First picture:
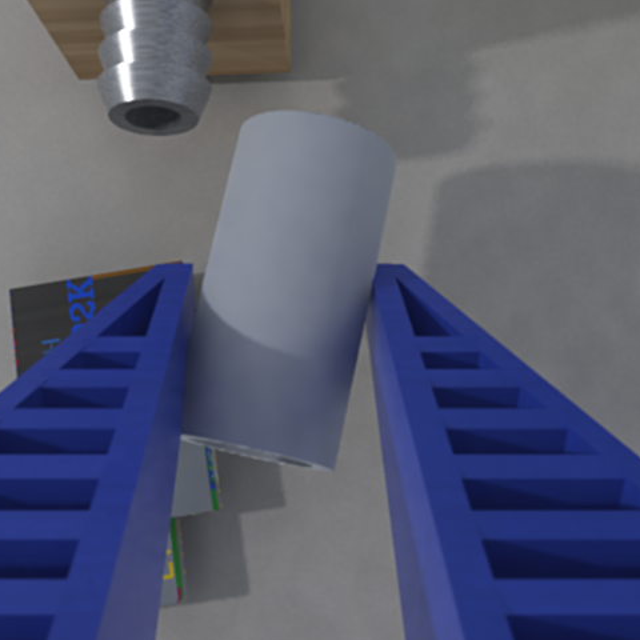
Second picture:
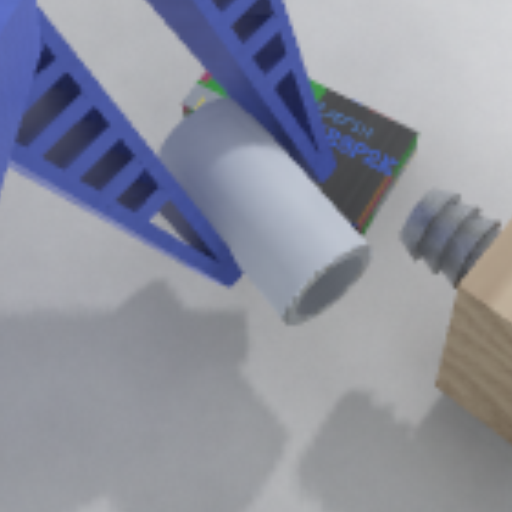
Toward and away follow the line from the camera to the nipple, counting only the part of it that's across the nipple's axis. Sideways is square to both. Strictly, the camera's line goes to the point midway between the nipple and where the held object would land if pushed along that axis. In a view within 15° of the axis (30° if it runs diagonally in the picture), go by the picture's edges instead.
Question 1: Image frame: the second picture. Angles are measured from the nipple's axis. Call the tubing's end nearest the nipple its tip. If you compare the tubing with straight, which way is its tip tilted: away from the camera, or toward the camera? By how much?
Toward the camera, 3.5 degrees
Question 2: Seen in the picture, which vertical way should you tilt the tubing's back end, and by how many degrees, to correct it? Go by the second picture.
Down, 11.9°
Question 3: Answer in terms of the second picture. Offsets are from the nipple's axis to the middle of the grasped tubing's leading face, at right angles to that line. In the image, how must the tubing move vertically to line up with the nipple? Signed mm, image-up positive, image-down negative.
+19.4 mm
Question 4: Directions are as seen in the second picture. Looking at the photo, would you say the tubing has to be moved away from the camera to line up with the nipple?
Yes
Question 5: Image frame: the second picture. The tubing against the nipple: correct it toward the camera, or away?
away
